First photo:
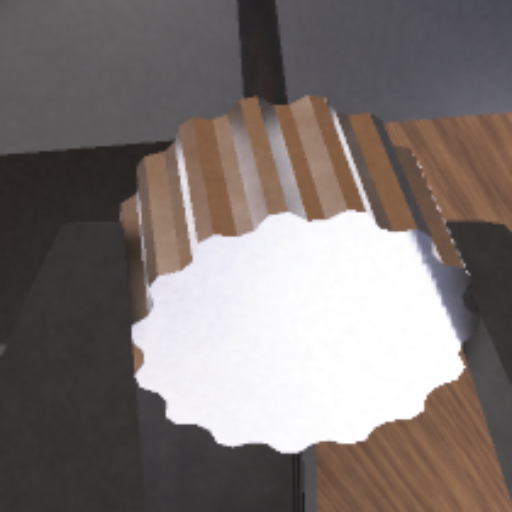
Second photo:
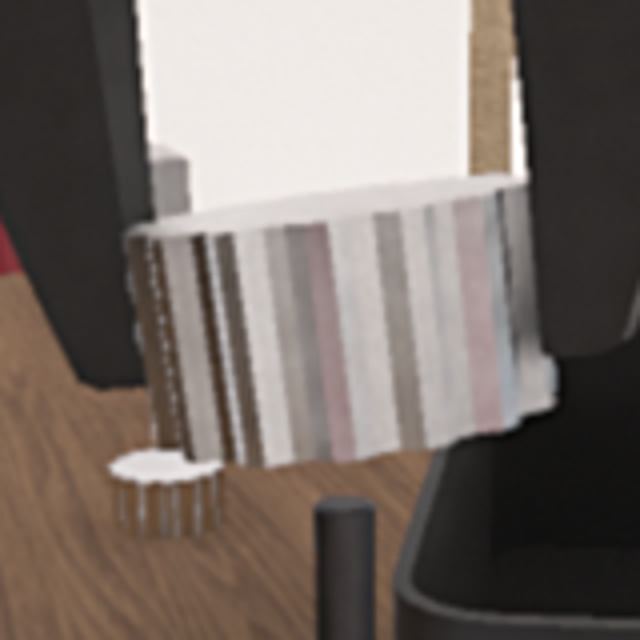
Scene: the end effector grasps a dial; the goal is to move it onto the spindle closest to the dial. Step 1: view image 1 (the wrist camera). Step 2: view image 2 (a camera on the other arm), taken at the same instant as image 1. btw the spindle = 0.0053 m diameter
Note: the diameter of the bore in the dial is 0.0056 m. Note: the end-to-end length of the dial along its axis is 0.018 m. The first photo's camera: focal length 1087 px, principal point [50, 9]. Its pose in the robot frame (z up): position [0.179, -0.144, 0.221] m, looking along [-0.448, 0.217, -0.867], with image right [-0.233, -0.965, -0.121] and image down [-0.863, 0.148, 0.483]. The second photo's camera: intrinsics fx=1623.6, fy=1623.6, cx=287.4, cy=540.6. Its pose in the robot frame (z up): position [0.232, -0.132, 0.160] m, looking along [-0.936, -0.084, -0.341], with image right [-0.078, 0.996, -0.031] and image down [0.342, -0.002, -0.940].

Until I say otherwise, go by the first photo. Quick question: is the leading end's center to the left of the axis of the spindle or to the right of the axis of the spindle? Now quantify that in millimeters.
Left, 0.5 mm
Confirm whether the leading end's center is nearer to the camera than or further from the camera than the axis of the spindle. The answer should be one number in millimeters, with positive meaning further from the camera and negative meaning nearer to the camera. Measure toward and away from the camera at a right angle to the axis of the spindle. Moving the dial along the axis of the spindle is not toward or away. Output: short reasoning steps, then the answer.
The first photo: leading end at [271, 217], spindle at [270, 151]
The second photo: leading end at [354, 415], spindle at [343, 502]
Let g be the gap along the axis, d the offset away from the first photo's camera, and s the offset to the right in the first photo
s ≈ -0.5 mm
In the first photo it looks 7.3 mm out along the axis: 0.65 g + 0.76 d = 7.3
In the second photo it looks 7.4 mm out along the axis: 0.97 g + 0.25 d + 0.03 s = 7.4
Solving: g = 6.6 mm, d = 3.9 mm
Answer: 3.9
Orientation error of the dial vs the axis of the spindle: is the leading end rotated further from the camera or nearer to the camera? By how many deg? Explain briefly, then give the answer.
Leading end at [271, 217]
10 mm back along its center line: [288, 282]
If it were straight, that would be at [277, 284]
The difference has a component of 0.9 px nearer to the camera
At about 6.73 px/mm, that's 0.9 / 6.73 = 0.1 mm
Its back end leans asin(0.1 / 10) = 1° that way, so its leading end points further from the camera
Answer: Further, 1°
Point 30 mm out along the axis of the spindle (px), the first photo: [289, 363]
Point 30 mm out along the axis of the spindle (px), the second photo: [338, 134]
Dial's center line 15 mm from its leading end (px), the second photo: [331, 237]
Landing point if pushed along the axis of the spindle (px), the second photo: [354, 491]
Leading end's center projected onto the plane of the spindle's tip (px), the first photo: [268, 177]
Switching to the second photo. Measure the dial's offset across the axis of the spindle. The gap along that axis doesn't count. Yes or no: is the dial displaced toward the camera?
No
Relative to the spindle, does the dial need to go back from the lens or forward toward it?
Forward toward the lens, 3.8 mm.
